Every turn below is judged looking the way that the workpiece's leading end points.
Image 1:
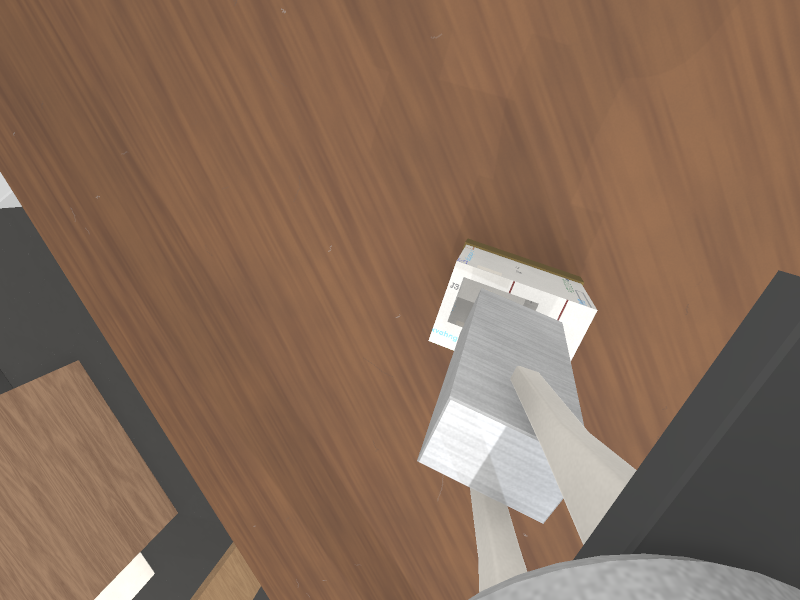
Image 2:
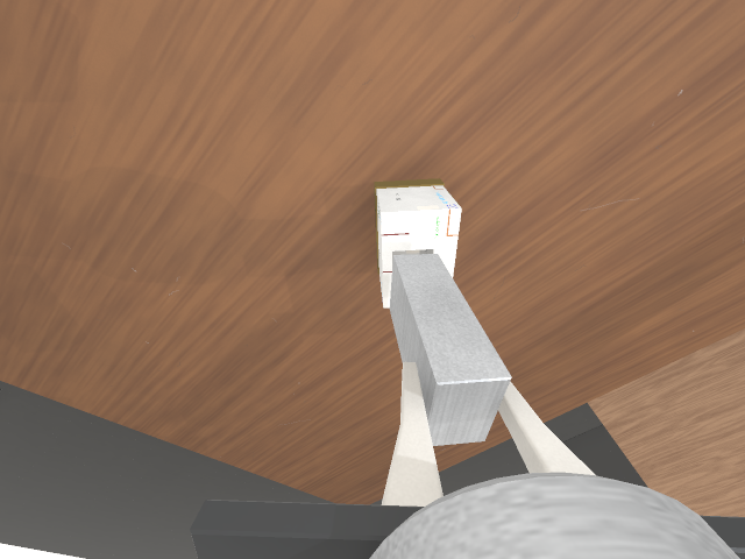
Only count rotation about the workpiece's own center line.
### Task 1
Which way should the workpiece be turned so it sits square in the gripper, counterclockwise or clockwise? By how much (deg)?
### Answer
counterclockwise, 1 deg
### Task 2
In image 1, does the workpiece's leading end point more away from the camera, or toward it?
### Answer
away
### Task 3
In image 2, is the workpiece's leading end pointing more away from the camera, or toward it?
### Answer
away
